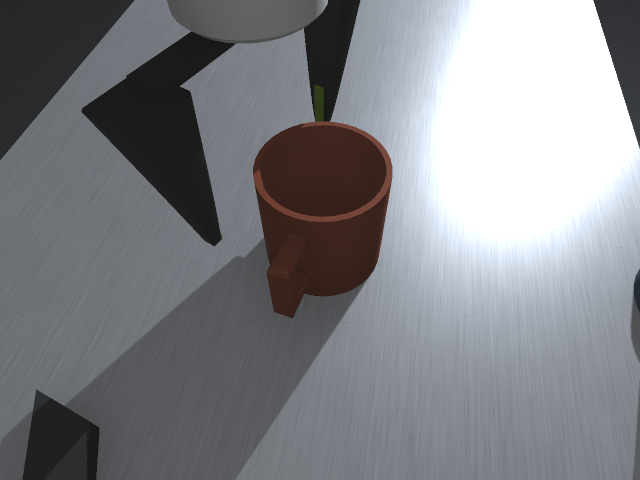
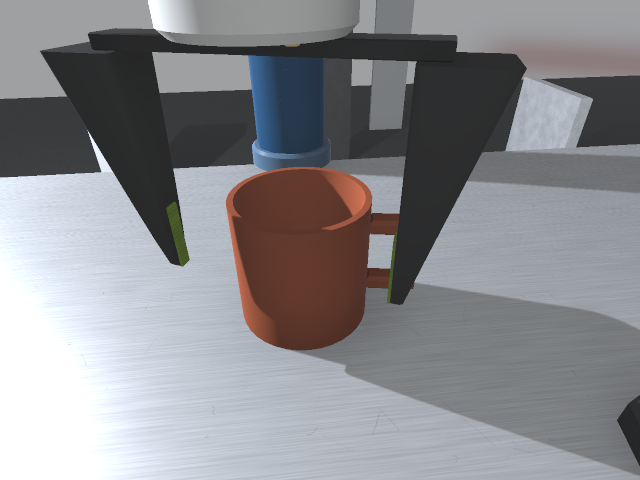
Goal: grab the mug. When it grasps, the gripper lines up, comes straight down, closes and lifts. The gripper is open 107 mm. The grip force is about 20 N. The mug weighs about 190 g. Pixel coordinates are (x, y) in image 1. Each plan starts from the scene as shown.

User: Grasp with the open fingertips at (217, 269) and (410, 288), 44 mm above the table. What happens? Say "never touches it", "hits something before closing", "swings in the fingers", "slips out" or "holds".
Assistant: holds

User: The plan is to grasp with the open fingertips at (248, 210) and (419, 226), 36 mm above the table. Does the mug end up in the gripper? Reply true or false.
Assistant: true

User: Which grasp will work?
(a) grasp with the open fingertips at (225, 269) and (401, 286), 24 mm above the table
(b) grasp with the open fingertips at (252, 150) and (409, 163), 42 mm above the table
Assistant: (a)

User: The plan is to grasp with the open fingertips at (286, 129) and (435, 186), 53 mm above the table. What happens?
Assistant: It slips out as the fingers close.

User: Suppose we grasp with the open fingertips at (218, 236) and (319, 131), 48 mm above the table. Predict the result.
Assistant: It slips out as the fingers close.

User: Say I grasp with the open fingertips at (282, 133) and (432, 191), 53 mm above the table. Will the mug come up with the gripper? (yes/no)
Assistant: no

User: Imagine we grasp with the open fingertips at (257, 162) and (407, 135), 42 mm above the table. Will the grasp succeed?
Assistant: No

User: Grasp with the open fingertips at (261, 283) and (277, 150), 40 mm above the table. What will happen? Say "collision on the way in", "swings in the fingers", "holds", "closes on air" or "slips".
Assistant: collision on the way in

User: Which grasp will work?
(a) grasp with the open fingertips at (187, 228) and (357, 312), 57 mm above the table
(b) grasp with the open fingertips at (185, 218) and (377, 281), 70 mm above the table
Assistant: (a)

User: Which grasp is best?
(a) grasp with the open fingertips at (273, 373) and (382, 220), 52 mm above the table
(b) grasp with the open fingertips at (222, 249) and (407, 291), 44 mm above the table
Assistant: (b)
